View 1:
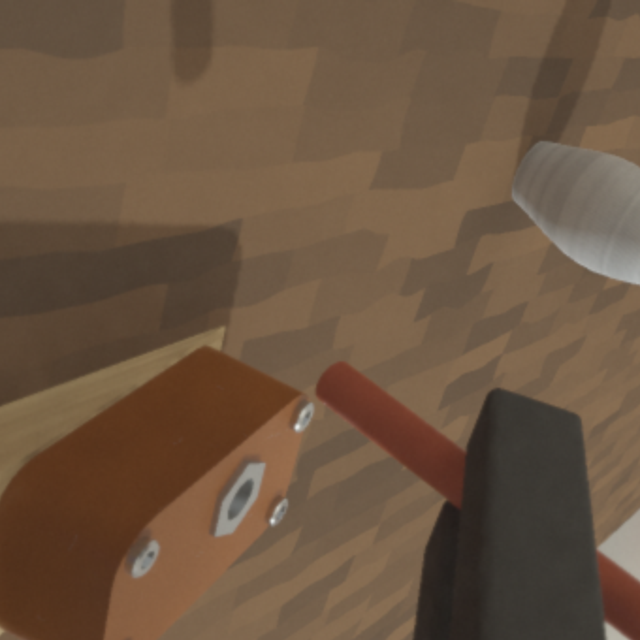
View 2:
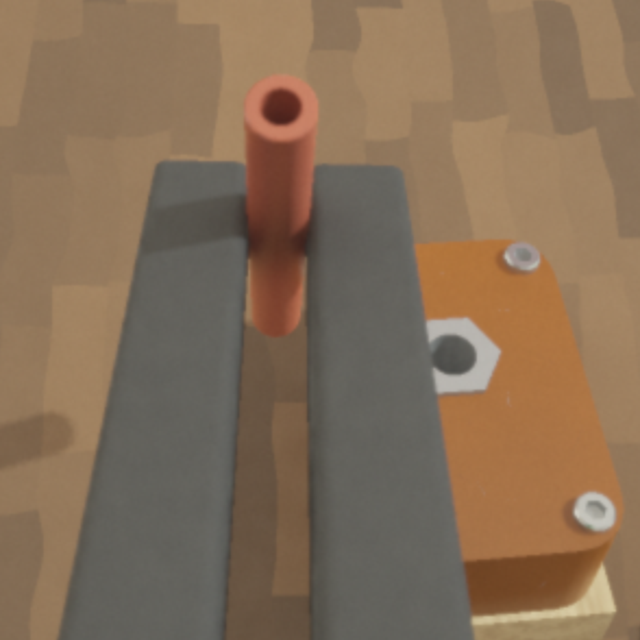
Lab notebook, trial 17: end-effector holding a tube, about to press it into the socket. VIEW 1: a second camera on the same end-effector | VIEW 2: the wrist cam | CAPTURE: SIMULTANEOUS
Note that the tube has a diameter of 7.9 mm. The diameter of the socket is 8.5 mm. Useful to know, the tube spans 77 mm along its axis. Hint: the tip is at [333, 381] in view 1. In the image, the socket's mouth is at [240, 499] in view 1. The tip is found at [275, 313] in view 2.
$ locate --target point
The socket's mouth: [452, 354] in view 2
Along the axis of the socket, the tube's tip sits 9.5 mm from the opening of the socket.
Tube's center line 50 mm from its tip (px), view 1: [556, 551]
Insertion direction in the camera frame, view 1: [-0.89, -0.44, 0.08]
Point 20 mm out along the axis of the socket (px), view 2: [467, 282]
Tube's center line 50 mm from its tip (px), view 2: [278, 200]
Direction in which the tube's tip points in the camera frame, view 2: [-0.04, 0.39, 0.92]
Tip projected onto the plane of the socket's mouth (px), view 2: [274, 346]
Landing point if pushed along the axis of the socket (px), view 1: [284, 357]
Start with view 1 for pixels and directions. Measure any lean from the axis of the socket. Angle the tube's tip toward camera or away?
toward
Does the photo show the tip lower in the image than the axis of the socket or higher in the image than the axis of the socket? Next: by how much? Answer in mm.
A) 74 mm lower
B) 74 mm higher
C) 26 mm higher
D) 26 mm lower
C
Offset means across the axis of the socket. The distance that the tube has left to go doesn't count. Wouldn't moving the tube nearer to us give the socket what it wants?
No
